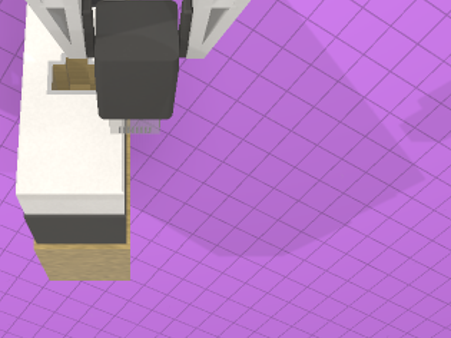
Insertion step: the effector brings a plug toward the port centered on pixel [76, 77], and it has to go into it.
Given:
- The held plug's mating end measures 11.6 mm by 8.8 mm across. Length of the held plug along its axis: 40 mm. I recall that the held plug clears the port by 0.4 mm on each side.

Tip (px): [134, 121]
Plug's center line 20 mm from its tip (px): [135, 81]
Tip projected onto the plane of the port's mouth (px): [134, 134]
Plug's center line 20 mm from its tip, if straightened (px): [135, 81]
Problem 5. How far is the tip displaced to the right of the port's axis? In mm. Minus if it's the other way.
14
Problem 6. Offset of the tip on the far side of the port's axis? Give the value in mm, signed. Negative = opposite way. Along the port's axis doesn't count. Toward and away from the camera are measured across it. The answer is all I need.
-17
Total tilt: 0.2°
